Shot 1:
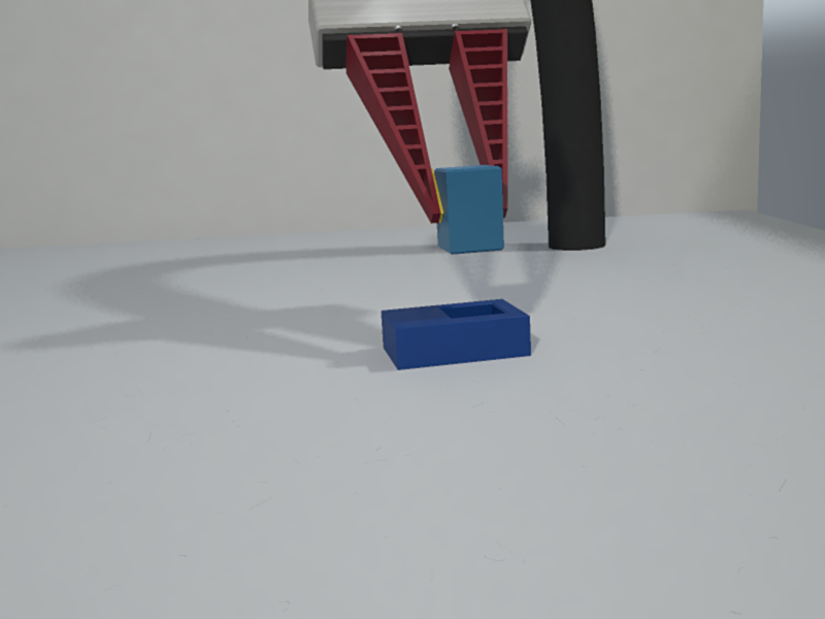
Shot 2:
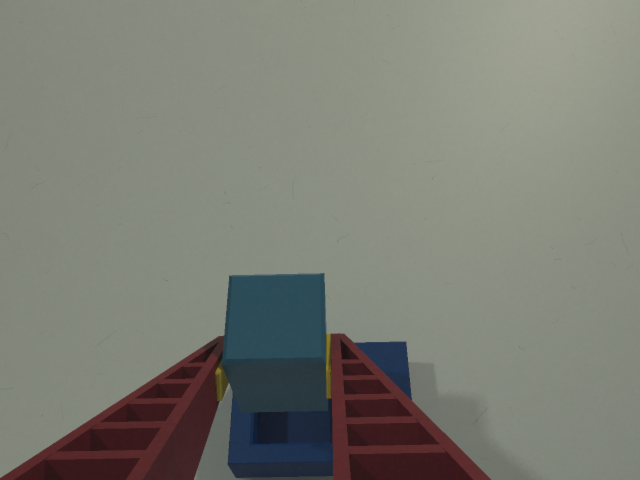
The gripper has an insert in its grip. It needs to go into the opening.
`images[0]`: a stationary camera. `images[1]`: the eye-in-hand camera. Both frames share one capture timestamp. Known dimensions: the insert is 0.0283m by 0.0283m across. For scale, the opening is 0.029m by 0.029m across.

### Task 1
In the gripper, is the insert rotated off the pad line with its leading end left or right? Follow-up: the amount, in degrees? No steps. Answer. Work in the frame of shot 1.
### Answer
0 degrees
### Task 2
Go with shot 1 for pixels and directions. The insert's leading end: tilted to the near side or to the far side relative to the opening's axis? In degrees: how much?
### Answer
0 degrees
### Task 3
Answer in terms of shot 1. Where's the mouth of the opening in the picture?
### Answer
[472, 309]
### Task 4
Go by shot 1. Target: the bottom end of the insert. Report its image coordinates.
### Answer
[470, 249]
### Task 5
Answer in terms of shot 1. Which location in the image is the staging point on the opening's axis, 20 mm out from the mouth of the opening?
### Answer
[471, 272]
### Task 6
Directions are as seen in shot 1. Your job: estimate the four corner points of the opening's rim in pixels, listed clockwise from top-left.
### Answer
[440, 307], [491, 302], [507, 312], [452, 318]
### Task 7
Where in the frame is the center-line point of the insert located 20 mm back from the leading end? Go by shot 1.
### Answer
[468, 210]
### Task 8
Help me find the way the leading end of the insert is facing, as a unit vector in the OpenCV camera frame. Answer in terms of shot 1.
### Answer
[0.06, 0.97, 0.22]
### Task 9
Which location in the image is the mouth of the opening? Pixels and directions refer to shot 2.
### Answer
[291, 404]
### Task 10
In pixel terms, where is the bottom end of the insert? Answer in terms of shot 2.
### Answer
[285, 371]
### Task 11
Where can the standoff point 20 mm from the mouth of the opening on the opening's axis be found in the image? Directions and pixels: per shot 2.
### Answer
[288, 385]
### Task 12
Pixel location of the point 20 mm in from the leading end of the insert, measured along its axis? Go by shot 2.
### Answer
[281, 347]
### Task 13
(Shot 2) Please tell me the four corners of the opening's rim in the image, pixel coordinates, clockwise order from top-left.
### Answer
[256, 369], [328, 367], [330, 441], [252, 443]
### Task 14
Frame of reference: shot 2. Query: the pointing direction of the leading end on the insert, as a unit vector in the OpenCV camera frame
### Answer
[0.03, 0.56, 0.83]
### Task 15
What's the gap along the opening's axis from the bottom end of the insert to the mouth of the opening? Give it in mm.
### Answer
32.4 mm
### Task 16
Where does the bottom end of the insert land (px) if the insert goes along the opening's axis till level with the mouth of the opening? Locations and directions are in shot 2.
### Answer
[291, 403]
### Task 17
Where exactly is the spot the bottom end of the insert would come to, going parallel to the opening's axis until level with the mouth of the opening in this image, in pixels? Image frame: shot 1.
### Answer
[472, 310]
